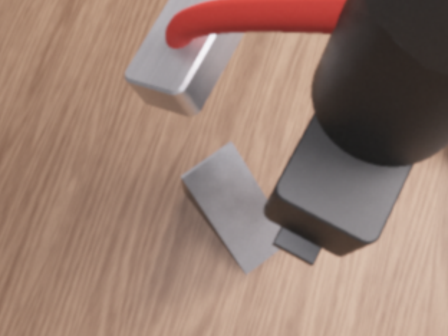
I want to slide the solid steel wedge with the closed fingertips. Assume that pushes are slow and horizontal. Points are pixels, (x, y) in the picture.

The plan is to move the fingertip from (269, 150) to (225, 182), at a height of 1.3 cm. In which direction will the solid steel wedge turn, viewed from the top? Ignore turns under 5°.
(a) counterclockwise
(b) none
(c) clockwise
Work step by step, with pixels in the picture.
In the picture, it goes mostly left.
The center of mass is at (228, 199).
The push's line passes above the center of mass.
Pushing left, above the center of mass, turns it counterclockwise.
Answer: a
